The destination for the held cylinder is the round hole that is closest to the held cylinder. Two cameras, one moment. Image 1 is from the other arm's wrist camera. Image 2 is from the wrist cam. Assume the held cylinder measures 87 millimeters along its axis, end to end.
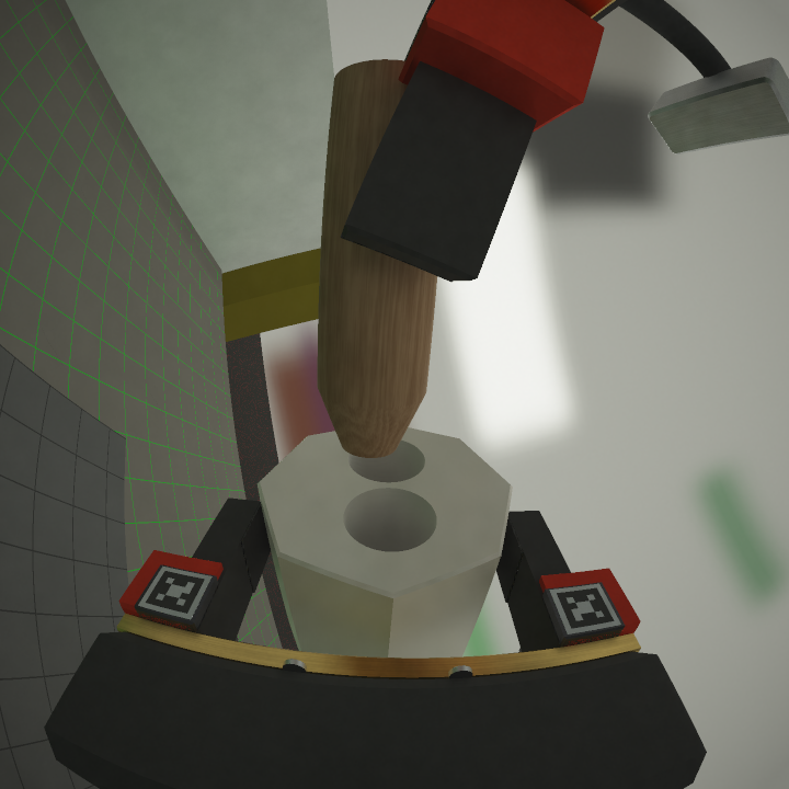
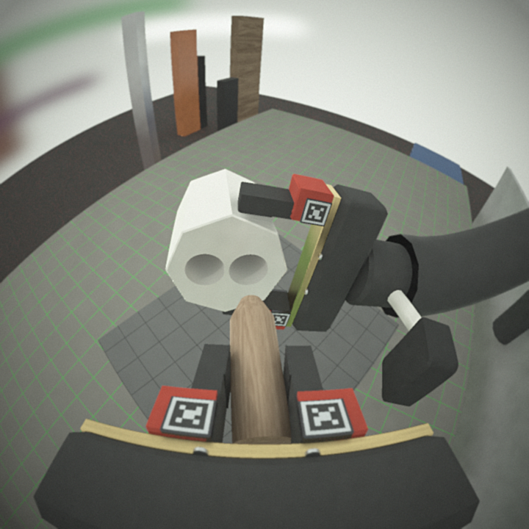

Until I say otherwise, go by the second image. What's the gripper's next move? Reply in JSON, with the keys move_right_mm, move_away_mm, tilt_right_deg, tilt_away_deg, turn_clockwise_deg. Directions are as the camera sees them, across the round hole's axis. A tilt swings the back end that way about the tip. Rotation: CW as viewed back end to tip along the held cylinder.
{"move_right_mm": 2.6, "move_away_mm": -5.9, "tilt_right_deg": 5, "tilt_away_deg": 3, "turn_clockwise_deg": 0}
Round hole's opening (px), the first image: [390, 517]
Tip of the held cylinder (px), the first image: [369, 444]
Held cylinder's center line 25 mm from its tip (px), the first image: [374, 347]
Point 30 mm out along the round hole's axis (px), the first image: [395, 427]
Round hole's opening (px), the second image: [248, 270]
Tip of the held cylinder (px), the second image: [250, 303]
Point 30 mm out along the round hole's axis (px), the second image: [255, 302]
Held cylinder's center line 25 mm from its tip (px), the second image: [253, 334]
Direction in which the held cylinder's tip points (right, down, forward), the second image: [-0.09, -0.60, 0.80]
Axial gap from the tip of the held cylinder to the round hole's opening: 24 mm
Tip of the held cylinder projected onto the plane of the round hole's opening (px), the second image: [246, 277]
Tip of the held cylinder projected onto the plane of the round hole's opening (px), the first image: [367, 514]
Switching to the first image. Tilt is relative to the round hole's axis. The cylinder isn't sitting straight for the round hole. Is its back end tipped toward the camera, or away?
Away
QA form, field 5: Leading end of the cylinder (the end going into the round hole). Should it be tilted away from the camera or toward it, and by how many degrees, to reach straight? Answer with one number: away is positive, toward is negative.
5°
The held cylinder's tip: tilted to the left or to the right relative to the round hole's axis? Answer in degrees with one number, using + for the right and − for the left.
-1
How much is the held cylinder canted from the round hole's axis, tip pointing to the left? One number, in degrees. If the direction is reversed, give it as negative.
1
